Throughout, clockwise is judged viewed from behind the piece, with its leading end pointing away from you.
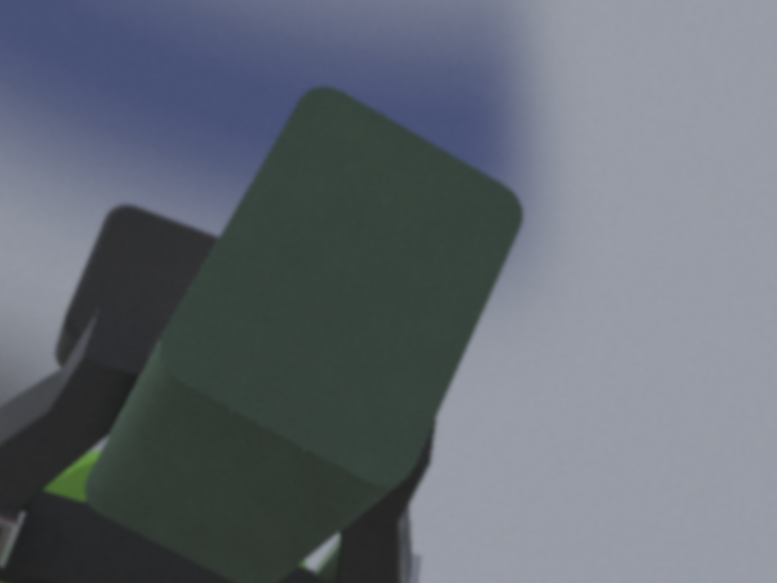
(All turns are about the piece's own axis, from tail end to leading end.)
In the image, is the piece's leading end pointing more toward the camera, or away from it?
toward

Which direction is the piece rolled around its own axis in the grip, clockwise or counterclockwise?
counterclockwise

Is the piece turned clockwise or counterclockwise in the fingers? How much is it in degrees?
counterclockwise, 11°
